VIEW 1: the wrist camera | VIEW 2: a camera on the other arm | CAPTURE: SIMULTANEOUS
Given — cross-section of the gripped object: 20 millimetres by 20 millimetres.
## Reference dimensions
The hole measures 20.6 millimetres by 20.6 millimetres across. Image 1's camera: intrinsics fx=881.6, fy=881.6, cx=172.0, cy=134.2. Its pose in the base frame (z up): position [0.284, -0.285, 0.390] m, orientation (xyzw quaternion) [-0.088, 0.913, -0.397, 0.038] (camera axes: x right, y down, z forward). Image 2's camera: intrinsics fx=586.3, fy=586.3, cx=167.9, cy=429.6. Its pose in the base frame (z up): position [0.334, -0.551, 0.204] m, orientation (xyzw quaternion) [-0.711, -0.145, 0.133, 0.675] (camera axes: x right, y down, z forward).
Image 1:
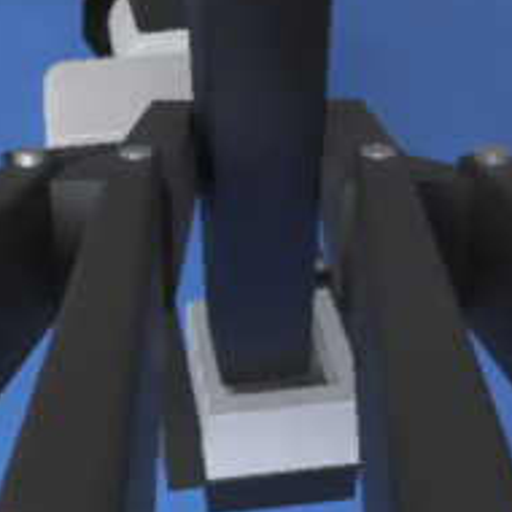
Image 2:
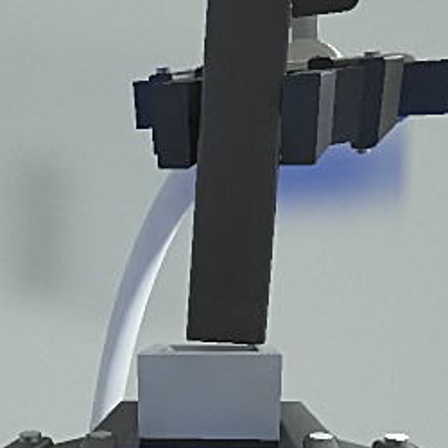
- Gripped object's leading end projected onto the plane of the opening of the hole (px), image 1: (256, 348)
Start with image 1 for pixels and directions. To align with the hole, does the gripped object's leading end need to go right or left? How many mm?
Right, 3.6 mm
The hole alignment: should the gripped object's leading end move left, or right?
Right
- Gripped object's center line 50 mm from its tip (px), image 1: (255, 181)
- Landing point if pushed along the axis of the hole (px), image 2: (224, 347)
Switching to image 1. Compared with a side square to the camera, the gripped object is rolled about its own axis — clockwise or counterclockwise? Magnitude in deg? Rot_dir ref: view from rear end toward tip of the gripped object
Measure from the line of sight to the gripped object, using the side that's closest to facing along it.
Counterclockwise, 12°
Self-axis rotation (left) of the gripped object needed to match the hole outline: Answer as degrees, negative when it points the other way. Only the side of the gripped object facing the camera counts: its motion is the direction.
2
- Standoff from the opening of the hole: 1.6 mm
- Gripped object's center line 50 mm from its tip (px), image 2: (238, 145)
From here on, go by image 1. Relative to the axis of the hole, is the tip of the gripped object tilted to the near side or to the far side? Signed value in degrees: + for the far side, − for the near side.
6
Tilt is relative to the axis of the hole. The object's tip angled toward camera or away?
away
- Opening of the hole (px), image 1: (272, 347)
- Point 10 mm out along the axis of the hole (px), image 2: (210, 309)
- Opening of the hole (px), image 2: (210, 347)
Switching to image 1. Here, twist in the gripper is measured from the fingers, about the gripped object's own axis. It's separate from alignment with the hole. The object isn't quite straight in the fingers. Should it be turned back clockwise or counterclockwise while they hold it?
It should be turned back clockwise, 12 degrees.
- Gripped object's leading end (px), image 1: (256, 343)
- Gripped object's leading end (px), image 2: (224, 341)
